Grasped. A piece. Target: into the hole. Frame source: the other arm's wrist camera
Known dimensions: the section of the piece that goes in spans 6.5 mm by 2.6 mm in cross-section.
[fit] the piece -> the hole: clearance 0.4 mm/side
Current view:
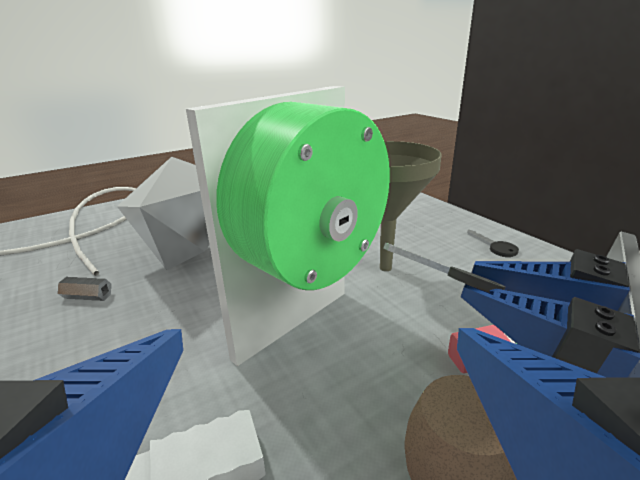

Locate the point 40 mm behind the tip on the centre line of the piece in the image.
(477, 281)
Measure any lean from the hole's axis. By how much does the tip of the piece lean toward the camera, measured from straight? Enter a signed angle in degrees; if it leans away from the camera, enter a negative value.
9°
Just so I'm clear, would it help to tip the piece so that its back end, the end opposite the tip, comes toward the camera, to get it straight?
Yes
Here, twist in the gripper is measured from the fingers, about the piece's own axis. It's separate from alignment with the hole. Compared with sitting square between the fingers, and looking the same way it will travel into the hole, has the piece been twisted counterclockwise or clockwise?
clockwise
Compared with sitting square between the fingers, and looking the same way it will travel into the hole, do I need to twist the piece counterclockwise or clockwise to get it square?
counterclockwise
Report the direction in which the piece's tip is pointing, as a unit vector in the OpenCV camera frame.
[-0.81, -0.34, 0.49]
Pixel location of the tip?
(385, 245)
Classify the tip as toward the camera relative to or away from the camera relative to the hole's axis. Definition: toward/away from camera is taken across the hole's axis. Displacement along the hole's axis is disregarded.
Away
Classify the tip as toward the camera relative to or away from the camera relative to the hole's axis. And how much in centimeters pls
Away, 0.31 cm
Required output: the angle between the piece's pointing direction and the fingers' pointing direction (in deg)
6°
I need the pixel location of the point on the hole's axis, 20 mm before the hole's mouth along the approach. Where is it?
(379, 232)
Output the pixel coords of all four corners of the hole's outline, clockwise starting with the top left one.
(338, 219), (348, 214), (348, 221), (338, 226)
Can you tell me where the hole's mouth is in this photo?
(344, 220)
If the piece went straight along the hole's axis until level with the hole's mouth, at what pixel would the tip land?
(344, 230)
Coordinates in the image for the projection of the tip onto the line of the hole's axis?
(385, 235)
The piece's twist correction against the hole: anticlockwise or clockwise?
The twist correction is anticlockwise.
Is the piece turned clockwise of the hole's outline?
Yes.
